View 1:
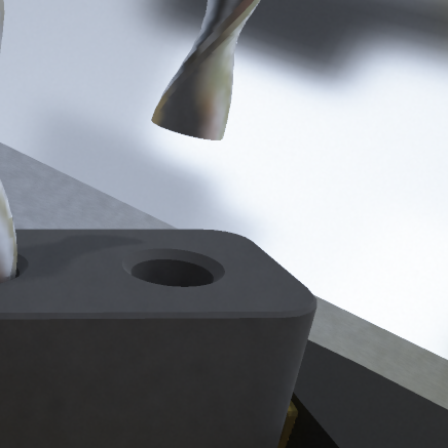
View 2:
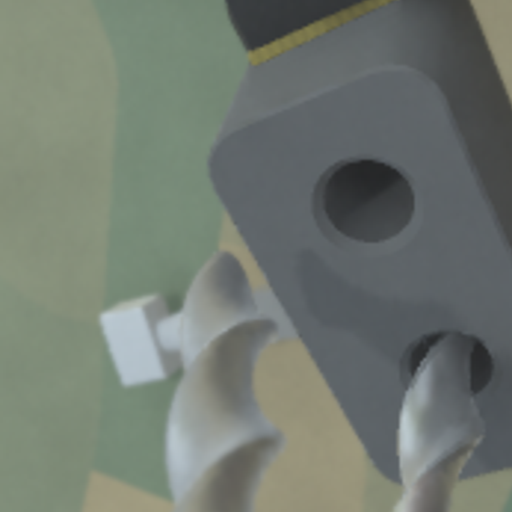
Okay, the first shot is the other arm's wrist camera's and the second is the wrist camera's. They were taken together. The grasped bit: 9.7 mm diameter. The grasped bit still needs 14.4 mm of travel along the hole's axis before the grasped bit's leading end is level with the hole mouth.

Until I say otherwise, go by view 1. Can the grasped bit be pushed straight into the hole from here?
Not yet. Swing the grasped bit's tail end 12° to the left and 15° further from the camera, pivoting on its leading end. Shift the grasped bit 12.3 mm nearer to the camera. Then push it straight in.
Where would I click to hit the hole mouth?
(172, 265)
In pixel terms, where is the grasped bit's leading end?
(186, 129)
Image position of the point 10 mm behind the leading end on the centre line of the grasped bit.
(215, 44)
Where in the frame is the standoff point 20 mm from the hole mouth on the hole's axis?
(193, 81)
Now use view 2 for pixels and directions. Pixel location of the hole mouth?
(367, 207)
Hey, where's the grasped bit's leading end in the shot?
(231, 294)
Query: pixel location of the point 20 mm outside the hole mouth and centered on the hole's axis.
(338, 316)
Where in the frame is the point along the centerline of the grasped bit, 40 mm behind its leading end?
(225, 473)
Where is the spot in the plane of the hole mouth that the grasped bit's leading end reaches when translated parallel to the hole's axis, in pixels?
(258, 220)
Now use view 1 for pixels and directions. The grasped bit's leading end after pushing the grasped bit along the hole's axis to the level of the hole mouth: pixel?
(175, 234)
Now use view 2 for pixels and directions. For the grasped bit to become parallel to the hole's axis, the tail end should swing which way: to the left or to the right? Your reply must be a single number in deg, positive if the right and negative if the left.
-7
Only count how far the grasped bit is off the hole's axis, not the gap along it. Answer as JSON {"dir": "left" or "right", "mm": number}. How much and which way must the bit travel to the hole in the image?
{"dir": "right", "mm": 10.8}
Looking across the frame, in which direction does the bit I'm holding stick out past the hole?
To the left.
